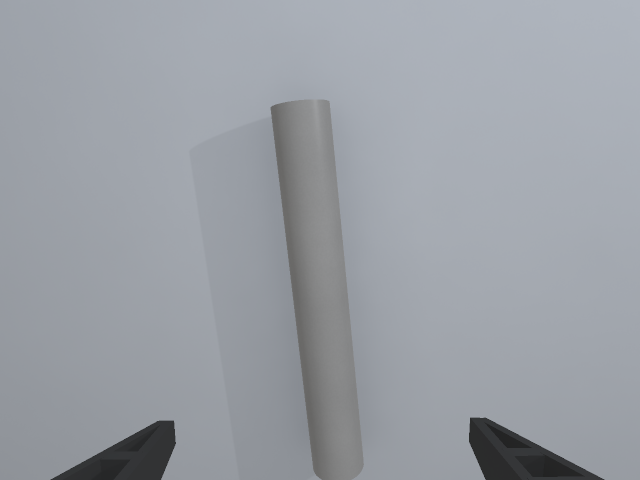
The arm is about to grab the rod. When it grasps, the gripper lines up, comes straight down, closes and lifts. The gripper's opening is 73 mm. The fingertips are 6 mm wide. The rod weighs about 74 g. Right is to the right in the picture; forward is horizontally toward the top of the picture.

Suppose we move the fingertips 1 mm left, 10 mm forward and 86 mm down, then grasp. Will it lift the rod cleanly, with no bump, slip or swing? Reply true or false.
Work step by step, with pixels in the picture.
Open fingertips: [237, 291] and [398, 290]
Their height above the table: 13 mm
Way in: clear.
The fingers overlap it by 12 mm from their tips.
Width at the pads: 25 mm
Once gripped, the pads press on it about 5° from head-on.
Weight: about 74 g
Center of mass: [320, 298], 4 mm horizontally from the middle of where it's gripped
The pads can hold that.
Answer: true

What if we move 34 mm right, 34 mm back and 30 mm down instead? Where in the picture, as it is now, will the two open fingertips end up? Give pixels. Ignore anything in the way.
[312, 466] and [531, 464]

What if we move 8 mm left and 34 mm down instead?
[186, 366] and [407, 364]
